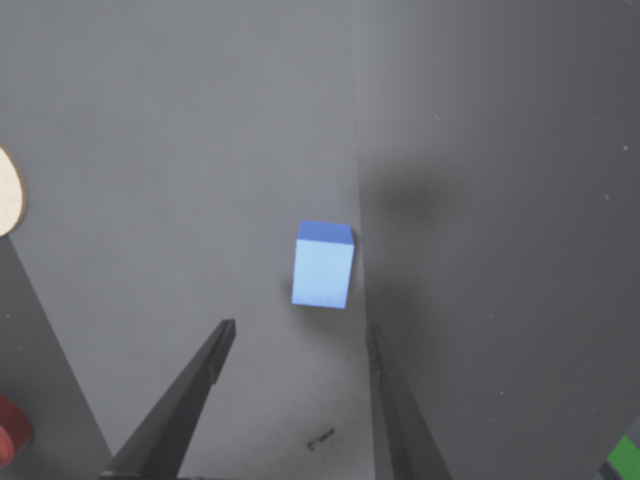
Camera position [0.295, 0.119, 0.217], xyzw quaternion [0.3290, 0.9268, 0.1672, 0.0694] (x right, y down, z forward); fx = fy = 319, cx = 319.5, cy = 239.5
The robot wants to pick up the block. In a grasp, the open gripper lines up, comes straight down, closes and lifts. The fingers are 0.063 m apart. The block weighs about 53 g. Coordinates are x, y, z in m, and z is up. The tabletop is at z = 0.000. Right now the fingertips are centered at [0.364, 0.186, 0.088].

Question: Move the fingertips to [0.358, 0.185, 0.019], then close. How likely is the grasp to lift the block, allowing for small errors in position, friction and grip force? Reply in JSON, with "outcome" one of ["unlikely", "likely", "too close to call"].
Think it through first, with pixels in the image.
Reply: Open fingertips: [268, 259] and [360, 261]
Their height above the table: 0.019 m
Way in: clear.
The fingers overlap it by 0.020 m from their tips.
Width at the pads: 0.034 m
Once gripped, the pads press on it head-on.
Weight: about 53 g
Center of mass: [322, 262], 0.002 m horizontally from the middle of where it's gripped
The pads can hold that.
Answer: {"outcome": "likely"}
